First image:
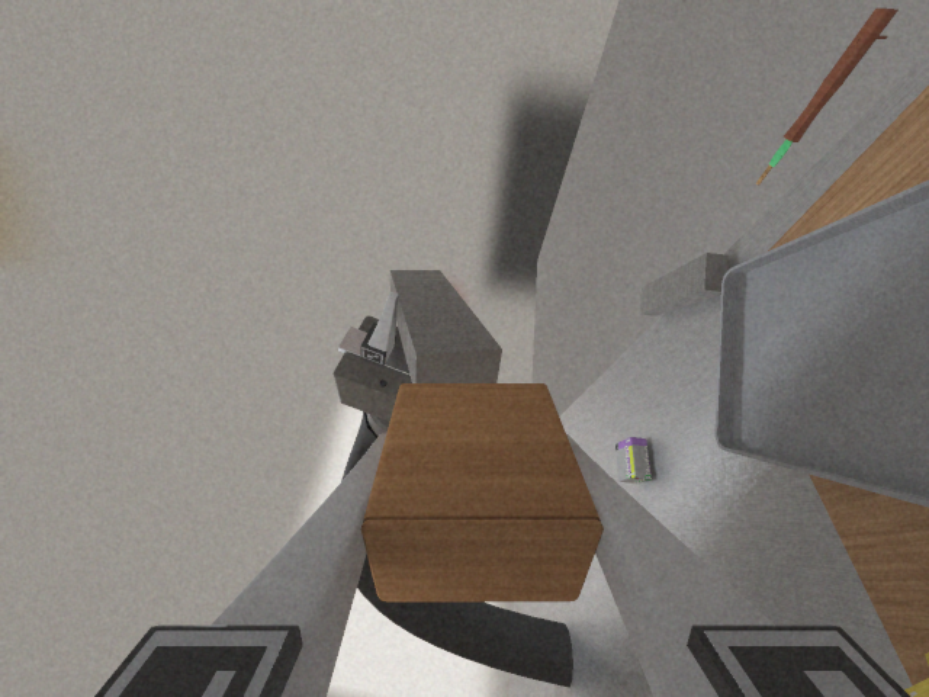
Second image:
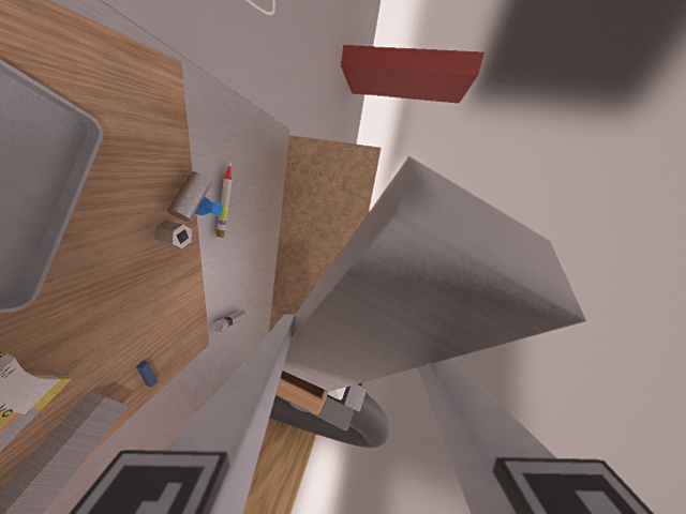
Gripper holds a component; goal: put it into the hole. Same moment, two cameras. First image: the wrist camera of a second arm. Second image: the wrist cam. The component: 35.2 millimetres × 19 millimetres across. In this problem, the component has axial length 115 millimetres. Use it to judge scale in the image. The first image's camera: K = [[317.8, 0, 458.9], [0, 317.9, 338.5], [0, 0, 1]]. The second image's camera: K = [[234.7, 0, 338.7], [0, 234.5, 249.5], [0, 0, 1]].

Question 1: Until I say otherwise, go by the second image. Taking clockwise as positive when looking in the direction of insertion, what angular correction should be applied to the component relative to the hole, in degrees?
5.0°
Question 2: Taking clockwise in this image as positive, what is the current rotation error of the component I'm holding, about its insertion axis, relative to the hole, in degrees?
-5.0°
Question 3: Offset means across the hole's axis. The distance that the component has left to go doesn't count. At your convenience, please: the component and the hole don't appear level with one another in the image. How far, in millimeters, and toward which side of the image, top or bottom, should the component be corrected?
Toward the top, 5.0 mm
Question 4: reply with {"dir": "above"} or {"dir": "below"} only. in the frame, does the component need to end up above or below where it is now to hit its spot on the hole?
{"dir": "above"}
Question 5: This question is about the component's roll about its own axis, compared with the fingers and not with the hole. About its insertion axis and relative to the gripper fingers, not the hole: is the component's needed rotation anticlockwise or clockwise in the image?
anticlockwise
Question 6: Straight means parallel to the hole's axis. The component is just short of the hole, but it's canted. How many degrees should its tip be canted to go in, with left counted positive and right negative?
-14.7°
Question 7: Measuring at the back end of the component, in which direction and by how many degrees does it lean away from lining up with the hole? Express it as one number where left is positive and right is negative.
-14.7°
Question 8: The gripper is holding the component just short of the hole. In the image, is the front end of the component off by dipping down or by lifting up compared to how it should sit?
up
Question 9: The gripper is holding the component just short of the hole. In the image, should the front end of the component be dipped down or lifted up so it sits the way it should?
down
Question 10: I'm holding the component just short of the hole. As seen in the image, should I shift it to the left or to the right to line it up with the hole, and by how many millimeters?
To the left, 2.6 mm
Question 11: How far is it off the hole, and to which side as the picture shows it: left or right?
2.6 mm to the right
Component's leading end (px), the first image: (459, 372)
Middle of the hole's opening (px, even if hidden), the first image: (472, 418)
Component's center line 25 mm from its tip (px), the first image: (444, 343)
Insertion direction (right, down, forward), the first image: [0.00, 0.48, -0.88]
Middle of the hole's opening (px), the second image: (301, 366)
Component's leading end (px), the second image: (306, 359)
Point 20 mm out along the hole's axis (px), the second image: (301, 356)
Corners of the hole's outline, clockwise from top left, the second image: (284, 339), (334, 362), (320, 397), (266, 370)
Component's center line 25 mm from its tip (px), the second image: (321, 348)
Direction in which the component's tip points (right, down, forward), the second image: [-0.38, 0.55, 0.74]
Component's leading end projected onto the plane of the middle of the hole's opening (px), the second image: (304, 375)
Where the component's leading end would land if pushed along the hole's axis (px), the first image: (459, 427)
